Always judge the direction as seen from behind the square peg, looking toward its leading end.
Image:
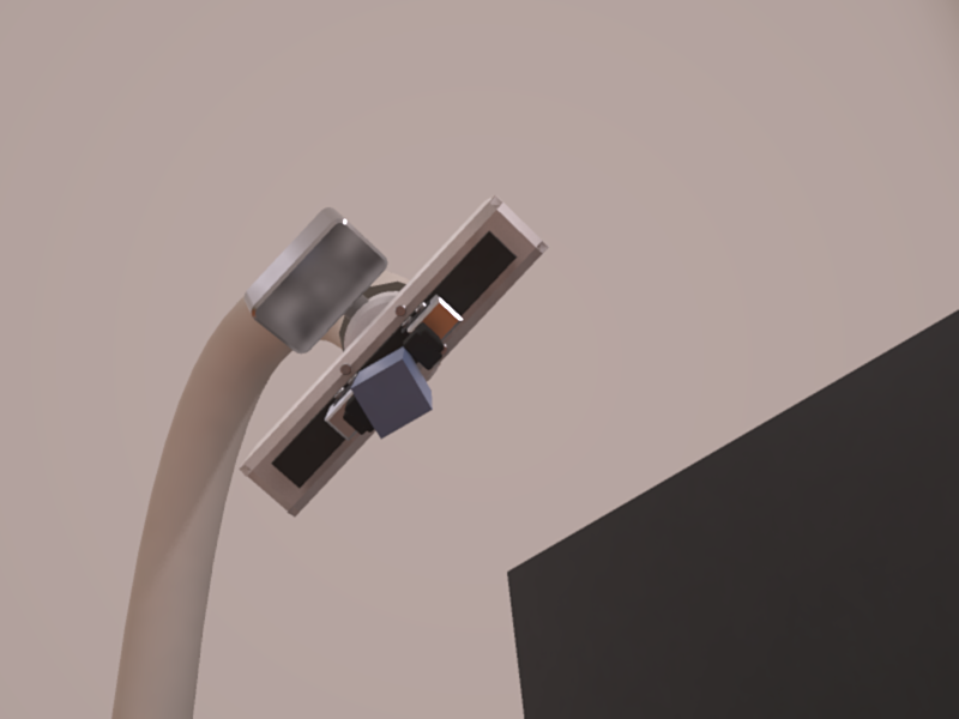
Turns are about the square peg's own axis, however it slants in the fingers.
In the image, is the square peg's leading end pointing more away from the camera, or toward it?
toward
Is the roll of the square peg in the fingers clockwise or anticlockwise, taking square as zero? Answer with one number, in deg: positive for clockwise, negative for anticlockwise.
-17
